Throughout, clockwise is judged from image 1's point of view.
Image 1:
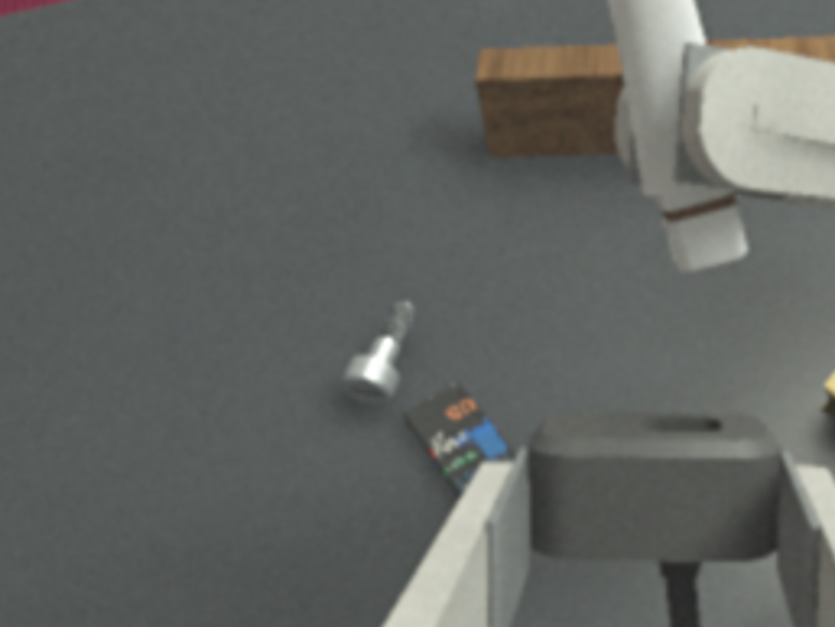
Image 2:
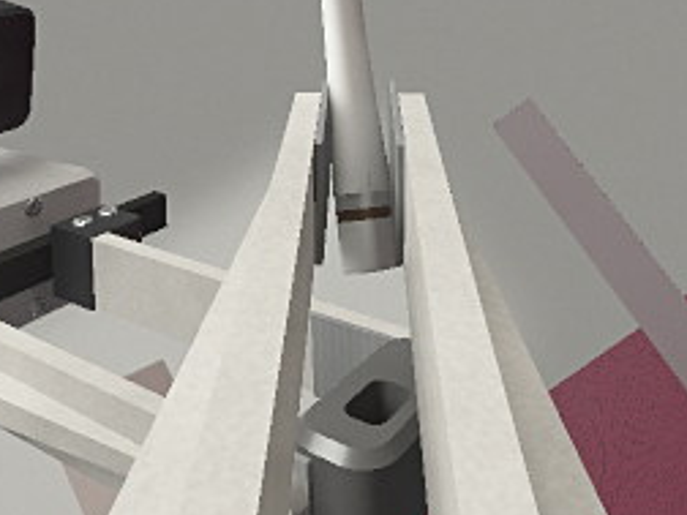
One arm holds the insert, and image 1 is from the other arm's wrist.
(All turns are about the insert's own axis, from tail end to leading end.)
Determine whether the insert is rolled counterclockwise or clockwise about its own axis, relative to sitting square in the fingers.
clockwise
